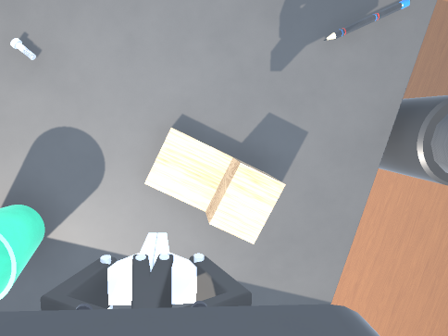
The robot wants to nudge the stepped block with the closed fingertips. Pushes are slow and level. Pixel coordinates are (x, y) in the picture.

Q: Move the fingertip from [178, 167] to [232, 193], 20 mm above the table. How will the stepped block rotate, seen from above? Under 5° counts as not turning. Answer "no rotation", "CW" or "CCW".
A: no rotation
